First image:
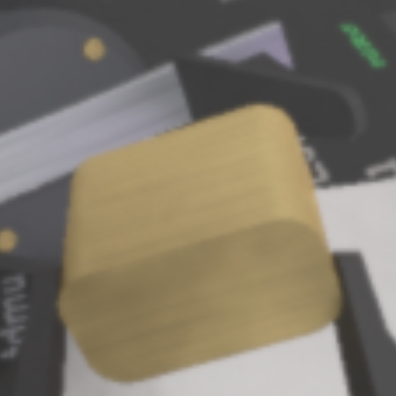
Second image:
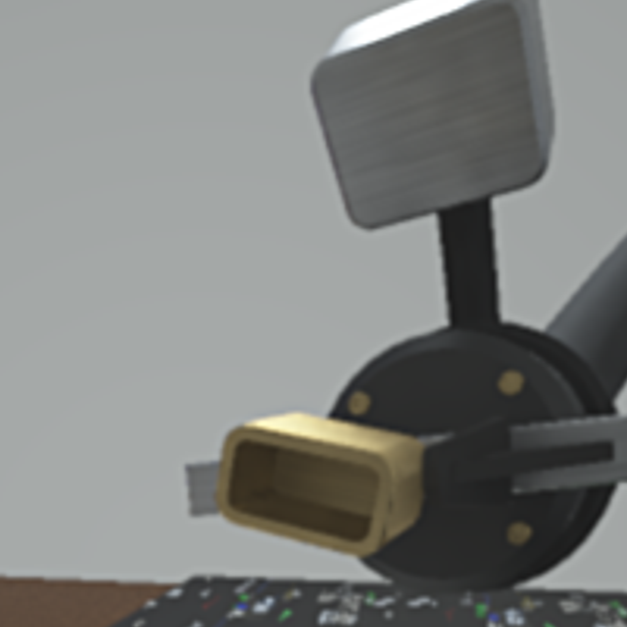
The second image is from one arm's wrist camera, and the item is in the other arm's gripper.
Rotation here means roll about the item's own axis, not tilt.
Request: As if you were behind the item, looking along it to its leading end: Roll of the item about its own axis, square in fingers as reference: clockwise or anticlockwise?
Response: Anticlockwise
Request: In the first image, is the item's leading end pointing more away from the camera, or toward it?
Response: Away
